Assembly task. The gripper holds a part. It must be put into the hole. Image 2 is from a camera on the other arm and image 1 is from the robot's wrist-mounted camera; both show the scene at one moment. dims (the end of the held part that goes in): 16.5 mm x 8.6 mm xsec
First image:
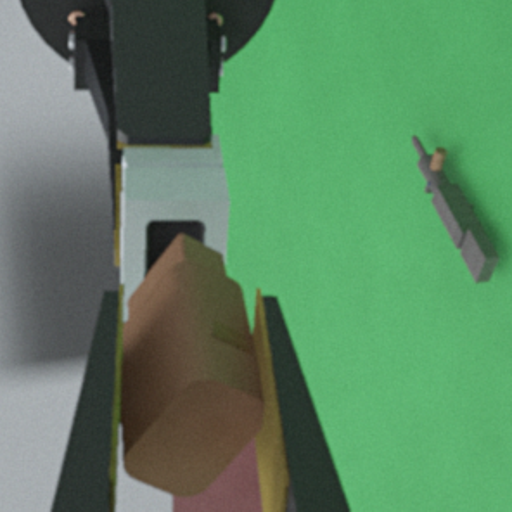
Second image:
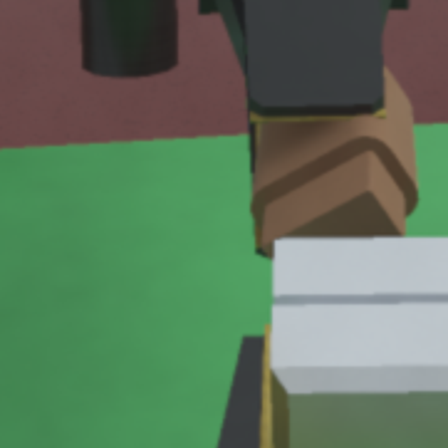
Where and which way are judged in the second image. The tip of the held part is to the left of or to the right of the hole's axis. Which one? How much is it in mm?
6.2 mm left
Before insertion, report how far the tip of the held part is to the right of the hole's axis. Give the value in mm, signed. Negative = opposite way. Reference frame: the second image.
-6.2
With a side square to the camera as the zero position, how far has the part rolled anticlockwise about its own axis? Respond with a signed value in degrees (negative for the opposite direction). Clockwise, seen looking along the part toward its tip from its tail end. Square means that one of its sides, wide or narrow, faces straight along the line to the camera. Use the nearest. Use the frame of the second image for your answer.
-33
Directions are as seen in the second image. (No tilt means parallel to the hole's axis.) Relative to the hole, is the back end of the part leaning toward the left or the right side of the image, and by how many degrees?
Toward the right side, 2 degrees
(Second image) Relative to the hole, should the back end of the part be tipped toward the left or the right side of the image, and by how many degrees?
Toward the left side, 2 degrees
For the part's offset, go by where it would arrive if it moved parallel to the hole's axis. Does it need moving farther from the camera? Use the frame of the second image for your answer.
Yes.
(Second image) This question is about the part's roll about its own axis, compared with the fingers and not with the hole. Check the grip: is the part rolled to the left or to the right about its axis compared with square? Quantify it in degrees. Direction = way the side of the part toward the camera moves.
32° left
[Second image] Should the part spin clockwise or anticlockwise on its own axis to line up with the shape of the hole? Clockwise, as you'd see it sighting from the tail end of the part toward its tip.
anticlockwise
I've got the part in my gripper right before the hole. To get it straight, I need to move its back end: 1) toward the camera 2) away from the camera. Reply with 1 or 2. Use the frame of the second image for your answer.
1
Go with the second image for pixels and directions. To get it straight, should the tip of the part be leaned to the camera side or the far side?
Lean it 2° to the far side.
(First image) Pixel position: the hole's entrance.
(173, 262)
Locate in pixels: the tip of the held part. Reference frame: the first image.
(174, 276)
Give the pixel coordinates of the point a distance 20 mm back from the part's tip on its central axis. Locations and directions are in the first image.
(186, 367)
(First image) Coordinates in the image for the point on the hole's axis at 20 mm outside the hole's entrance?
(179, 342)
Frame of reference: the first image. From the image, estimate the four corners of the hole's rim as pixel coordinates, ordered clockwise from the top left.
(149, 222), (202, 222), (197, 302), (146, 301)
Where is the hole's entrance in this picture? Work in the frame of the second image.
(389, 304)
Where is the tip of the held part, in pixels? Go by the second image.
(333, 242)
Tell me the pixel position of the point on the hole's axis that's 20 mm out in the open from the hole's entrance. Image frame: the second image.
(380, 208)
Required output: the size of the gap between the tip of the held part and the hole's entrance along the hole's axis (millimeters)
11.6
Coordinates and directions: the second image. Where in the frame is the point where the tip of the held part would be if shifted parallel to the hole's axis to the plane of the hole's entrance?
(334, 300)
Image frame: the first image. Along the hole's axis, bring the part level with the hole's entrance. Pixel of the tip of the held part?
(171, 233)
